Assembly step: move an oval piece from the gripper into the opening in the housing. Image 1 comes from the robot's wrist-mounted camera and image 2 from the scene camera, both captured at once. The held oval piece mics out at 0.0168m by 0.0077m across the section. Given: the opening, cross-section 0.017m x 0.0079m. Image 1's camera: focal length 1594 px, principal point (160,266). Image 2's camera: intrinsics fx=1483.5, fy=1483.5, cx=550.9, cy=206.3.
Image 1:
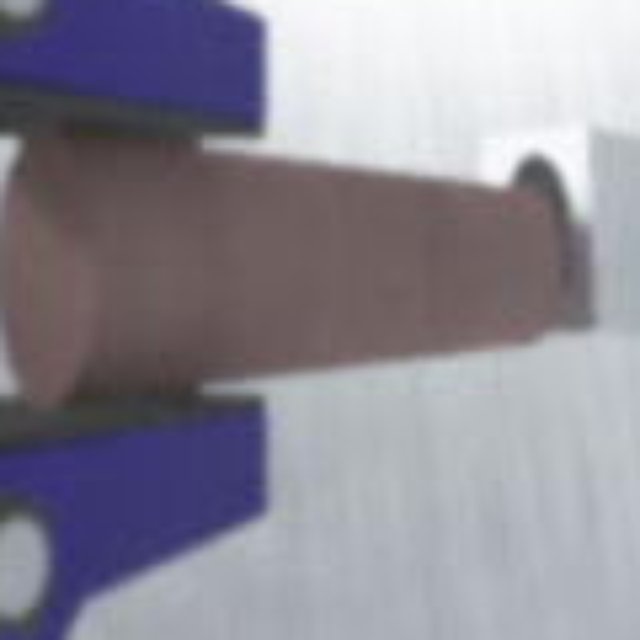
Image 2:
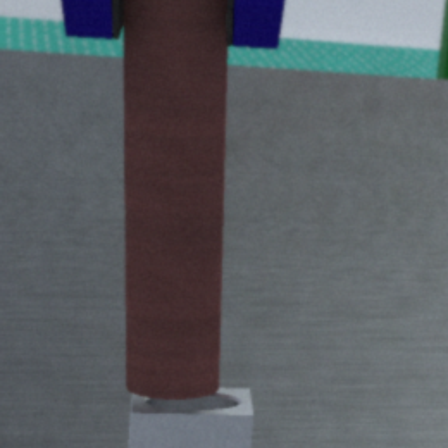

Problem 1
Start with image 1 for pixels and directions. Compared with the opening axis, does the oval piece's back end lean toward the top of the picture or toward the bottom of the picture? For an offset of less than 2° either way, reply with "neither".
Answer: neither
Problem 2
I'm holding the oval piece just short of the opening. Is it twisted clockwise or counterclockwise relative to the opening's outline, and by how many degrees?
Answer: Clockwise, 4.8 degrees.
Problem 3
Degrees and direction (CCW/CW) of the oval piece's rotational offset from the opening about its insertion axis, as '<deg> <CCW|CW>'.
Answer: 4.8 CW
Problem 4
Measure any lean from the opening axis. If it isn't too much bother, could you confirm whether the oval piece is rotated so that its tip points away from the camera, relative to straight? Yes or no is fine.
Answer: Yes
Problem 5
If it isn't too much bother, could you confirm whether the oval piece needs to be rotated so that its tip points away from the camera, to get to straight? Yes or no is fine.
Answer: No
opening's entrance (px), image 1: (537,233)
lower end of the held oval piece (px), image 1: (527,266)
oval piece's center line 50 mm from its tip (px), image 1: (318,266)
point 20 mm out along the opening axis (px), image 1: (430,221)
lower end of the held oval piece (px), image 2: (172,387)
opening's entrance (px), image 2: (192,400)
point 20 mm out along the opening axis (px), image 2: (200,299)
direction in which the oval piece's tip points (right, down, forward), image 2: [-0.12, 0.88, 0.45]
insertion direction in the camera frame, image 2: [-0.13, 0.96, 0.25]
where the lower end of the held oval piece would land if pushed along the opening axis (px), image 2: (172,400)
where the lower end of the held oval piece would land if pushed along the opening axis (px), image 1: (539,267)
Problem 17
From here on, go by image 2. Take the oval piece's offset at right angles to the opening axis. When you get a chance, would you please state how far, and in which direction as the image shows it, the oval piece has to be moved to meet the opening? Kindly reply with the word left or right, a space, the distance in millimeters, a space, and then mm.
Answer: right 3.7 mm
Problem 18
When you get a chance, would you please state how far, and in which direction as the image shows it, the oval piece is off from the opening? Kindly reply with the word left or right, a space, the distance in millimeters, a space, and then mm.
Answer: left 3.7 mm
